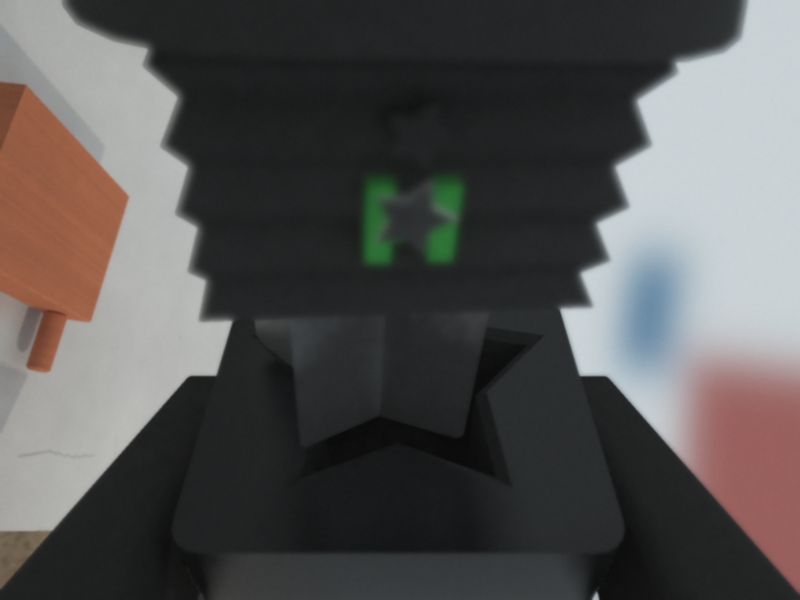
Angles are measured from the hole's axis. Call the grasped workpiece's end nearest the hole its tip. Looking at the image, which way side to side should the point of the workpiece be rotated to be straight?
Right
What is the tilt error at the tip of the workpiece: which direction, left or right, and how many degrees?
Left, 3°
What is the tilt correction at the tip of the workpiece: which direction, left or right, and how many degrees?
Right, 3°
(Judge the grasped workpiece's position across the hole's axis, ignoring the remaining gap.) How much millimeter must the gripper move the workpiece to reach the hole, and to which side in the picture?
2.6 mm to the right
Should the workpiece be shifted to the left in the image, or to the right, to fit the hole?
It should be shifted to the right.
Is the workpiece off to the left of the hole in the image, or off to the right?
It's off to the left.
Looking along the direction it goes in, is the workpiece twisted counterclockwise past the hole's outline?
Yes.
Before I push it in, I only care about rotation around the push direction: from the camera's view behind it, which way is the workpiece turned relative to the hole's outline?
Counterclockwise
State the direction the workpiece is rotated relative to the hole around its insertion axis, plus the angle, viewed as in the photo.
counterclockwise, 7°
